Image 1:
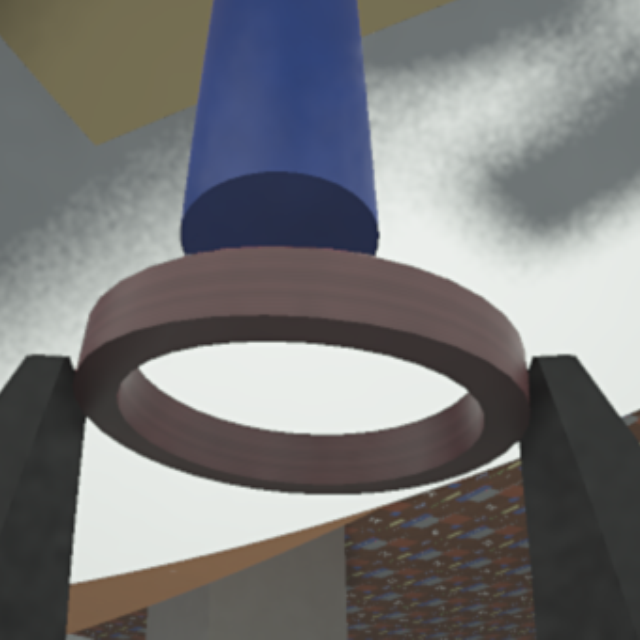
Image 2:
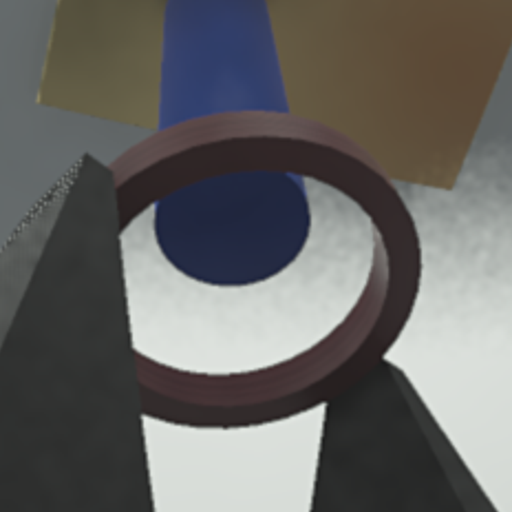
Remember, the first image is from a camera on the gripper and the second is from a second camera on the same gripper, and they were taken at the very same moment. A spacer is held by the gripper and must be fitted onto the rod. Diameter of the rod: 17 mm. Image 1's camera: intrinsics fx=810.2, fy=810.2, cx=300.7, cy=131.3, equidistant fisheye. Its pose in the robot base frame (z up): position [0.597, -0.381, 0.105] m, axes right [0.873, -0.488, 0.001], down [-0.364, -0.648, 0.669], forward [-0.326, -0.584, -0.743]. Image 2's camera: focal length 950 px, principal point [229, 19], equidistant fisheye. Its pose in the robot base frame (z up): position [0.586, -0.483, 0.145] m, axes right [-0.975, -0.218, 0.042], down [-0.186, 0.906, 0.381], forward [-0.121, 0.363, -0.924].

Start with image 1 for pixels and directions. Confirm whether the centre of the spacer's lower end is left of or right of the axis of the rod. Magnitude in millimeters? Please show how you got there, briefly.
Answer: Leading end at [303, 368], rod at [279, 242]
Gap along the axis ≈ 11.3 mm
Pushed straight on, it lands at [303, 257]
Its miss has a component of 24.0 px right
Scale that way ≈ 11.7 px/mm
Offset = 24.0 / 11.7 = 2.1 mm
Answer: 2.1 mm right
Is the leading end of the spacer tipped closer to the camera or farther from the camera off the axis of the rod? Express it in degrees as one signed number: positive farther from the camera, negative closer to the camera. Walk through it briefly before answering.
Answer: Leading end at [303, 368]
10 mm back along its center line: [294, 490]
If it were straight, that would be at [304, 486]
The difference has a component of 4.7 px farther from the camera
At about 5.26 px/mm, that's 4.7 / 5.26 = 0.9 mm
Its rear end leans asin(0.9 / 10) = 5° that way, so its leading end points closer to the camera
Answer: -5
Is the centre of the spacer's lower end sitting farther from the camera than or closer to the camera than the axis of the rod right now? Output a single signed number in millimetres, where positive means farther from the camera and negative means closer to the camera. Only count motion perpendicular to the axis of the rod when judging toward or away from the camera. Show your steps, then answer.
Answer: Image 1: leading end at [303, 368], rod at [279, 242]
Image 2: leading end at [236, 267], rod at [232, 225]
Let g be the gap along the axis, d the offset away from image 1's camera, and s the offset to the right in image 1
s ≈ 2.0 mm
In image 1 it looks 9.9 mm out along the axis: 0.76 g + 0.64 d - 0.01 s = 9.9
In image 2 it looks 4.1 mm out along the axis: 0.57 g - 0.57 d - 0.59 s = 4.1
Solving: g = 11.3 mm, d = 2.1 mm
Answer: 2.1
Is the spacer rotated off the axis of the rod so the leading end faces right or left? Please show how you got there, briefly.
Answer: Leading end at [303, 368]
10 mm back along its center line: [294, 490]
If it were straight, that would be at [304, 486]
The difference has a component of 9.6 px left
At about 14.04 px/mm, that's 9.6 / 14.04 = 0.7 mm
Its rear end leans asin(0.7 / 10) = 4° that way, so its leading end points right
Answer: Right
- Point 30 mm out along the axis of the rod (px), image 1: [273, 594]
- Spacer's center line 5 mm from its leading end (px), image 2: [244, 299]
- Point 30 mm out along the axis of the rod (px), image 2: [248, 430]
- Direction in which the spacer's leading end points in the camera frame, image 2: [-0.15, -0.36, 0.92]
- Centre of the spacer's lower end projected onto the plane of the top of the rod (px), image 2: [231, 203]
